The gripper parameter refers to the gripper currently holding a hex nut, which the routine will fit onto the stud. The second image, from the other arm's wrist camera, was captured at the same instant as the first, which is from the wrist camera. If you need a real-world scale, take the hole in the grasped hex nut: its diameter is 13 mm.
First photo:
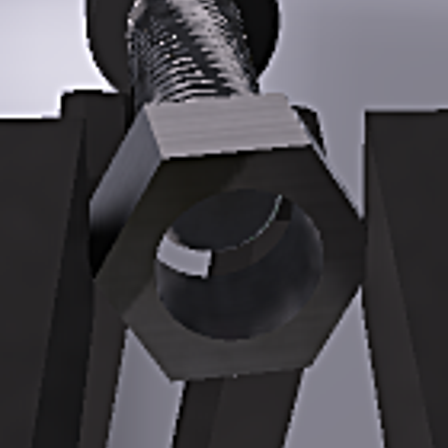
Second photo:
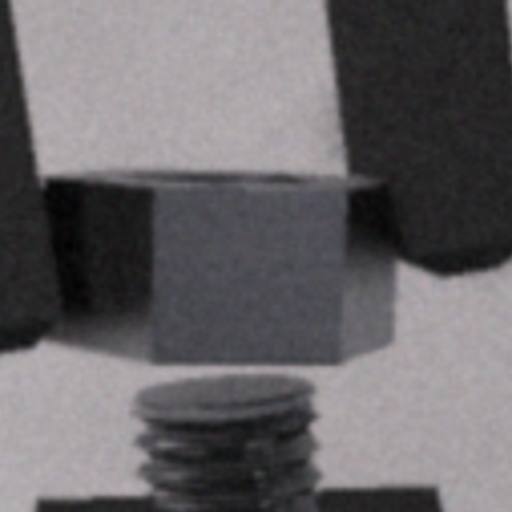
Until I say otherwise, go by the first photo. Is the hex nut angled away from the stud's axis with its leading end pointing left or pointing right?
left

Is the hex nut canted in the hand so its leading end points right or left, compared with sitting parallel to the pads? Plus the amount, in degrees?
left, 10 degrees

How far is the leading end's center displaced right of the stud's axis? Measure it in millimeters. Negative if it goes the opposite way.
0.0
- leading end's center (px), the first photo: (215, 205)
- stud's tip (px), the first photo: (212, 192)
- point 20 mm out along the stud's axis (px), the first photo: (234, 316)
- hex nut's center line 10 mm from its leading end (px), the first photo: (238, 264)
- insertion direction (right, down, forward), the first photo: [-0.03, -0.41, 0.91]
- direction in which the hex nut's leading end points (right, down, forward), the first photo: [-0.12, -0.40, 0.91]
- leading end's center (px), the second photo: (219, 345)
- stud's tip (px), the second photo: (223, 388)
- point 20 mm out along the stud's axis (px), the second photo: (200, 60)
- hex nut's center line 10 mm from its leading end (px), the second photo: (224, 181)
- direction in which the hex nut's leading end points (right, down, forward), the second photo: [-0.02, 0.98, 0.19]
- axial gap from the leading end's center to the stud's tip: 2.7 mm
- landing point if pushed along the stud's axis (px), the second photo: (222, 388)
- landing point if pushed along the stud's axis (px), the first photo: (212, 190)
